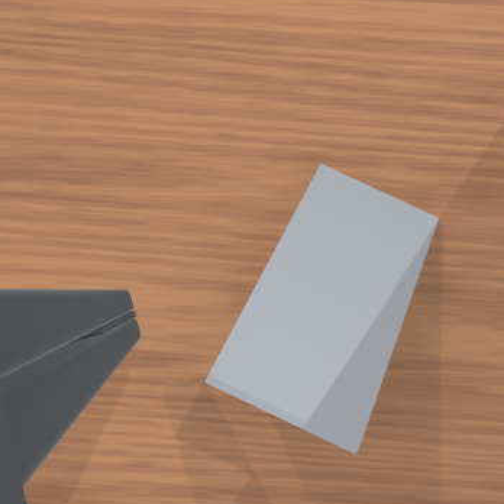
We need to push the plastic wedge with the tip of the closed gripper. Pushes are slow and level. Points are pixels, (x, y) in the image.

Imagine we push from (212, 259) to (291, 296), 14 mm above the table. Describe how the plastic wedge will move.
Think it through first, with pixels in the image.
In the image, it goes mostly right.
The center of mass is at (324, 314).
The push's line passes through the center of mass.
Pushing right, through the center of mass, slides it with almost no turn.
Answer: It slides along with almost no turn.
